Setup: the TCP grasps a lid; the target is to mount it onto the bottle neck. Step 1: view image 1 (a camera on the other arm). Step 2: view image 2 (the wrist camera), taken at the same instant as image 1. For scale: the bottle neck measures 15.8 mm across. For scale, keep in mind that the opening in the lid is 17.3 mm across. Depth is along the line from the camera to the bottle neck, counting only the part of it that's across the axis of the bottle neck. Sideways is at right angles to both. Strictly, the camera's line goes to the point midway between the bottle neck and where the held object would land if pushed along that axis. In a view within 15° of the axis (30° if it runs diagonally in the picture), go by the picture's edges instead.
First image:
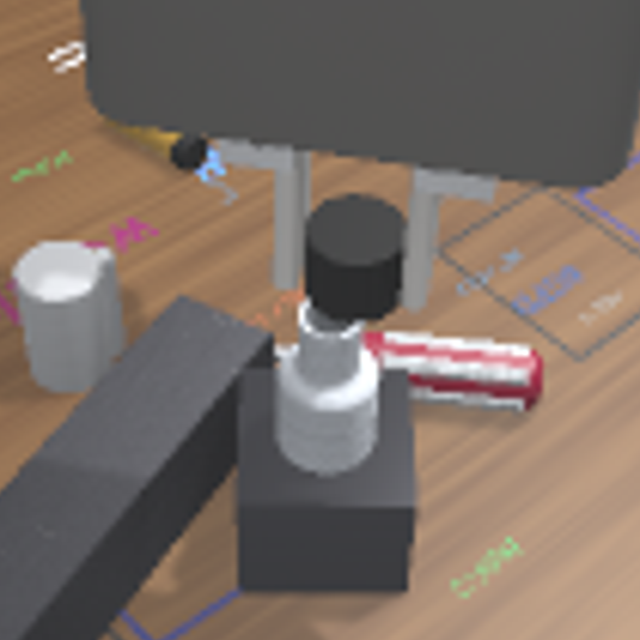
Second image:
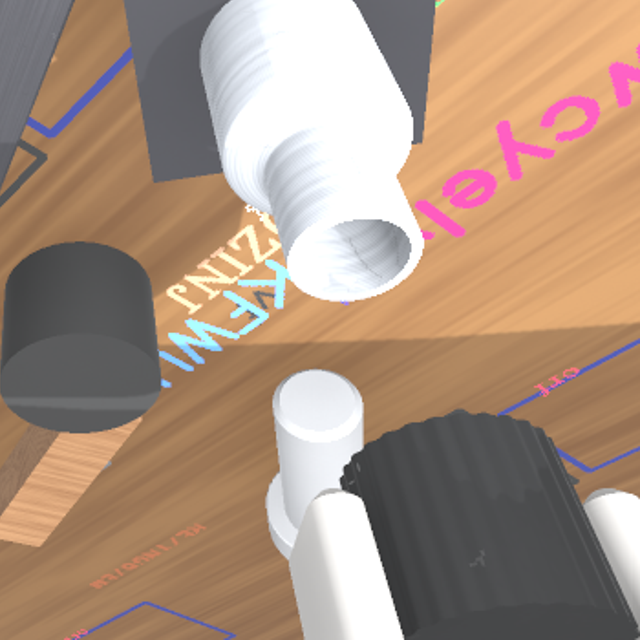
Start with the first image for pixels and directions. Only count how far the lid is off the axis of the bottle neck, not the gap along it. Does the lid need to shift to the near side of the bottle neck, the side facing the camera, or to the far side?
far
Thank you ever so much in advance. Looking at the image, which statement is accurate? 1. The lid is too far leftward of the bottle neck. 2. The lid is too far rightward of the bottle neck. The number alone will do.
2
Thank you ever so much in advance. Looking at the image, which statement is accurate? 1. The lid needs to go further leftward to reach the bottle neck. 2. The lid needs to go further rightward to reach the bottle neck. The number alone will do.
1
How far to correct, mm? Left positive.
5 mm
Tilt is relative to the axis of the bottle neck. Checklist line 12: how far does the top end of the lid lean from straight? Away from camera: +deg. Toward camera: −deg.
-2°
